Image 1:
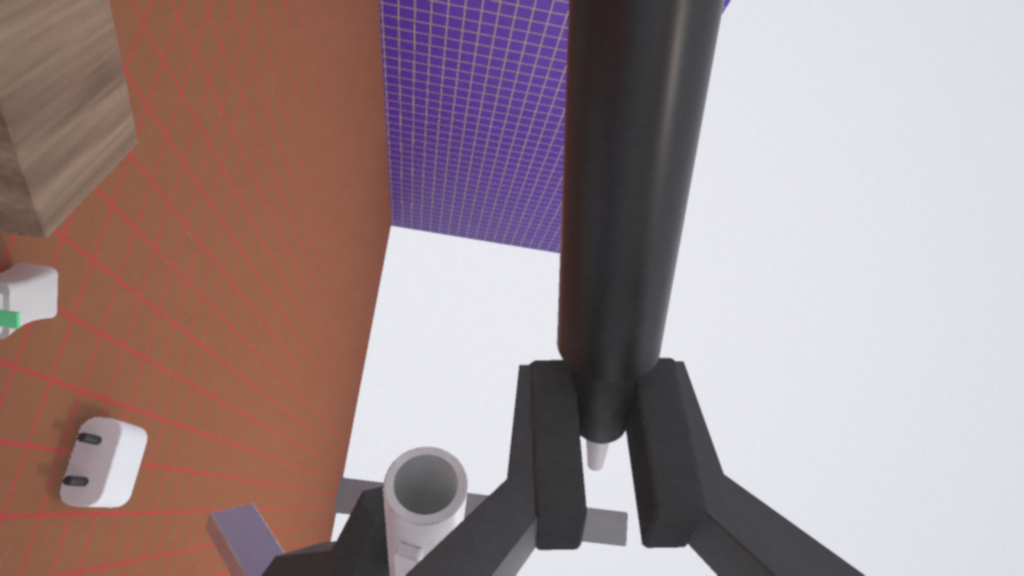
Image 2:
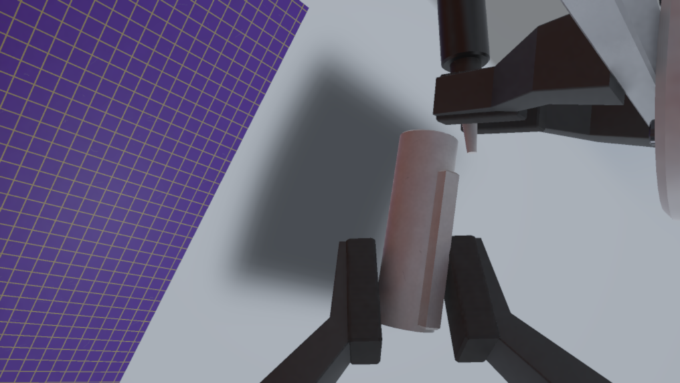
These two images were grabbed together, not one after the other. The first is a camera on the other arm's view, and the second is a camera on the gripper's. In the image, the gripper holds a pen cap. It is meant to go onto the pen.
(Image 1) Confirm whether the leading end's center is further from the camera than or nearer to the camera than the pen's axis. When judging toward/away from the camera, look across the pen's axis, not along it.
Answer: nearer
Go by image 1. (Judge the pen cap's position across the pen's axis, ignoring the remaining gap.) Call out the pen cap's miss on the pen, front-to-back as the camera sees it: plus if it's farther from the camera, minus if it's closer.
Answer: -1.6 mm
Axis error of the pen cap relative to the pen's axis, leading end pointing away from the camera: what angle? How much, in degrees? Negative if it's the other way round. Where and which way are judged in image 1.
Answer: -8.2
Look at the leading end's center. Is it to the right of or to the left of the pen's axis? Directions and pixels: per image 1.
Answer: left
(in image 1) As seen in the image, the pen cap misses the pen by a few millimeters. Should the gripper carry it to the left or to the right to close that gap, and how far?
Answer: To the right, 28.3 mm
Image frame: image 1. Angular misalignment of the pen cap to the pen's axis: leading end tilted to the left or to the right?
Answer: right
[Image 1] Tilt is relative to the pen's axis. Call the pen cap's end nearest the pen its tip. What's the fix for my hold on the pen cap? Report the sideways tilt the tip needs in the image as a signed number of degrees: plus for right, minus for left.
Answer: -7.2°
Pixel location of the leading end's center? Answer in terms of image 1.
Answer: [426, 483]
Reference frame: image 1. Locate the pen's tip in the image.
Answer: [595, 464]
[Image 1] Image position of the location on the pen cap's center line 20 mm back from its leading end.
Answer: [424, 531]
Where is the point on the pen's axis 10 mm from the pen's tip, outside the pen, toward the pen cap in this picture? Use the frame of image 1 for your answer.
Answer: [591, 497]
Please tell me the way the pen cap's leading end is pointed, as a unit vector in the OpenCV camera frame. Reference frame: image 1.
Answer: [0.11, -0.67, -0.73]
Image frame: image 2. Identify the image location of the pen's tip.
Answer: [471, 152]
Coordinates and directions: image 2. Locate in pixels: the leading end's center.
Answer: [428, 138]
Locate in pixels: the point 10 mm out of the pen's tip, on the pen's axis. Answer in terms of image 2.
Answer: [474, 186]
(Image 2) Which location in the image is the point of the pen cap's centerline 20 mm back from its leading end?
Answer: [417, 220]
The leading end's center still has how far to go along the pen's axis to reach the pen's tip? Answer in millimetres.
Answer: 1.4 mm
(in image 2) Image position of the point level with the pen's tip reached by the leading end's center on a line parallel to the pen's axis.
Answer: [428, 132]
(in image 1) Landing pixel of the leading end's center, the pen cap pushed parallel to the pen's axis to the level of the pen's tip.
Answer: [425, 478]
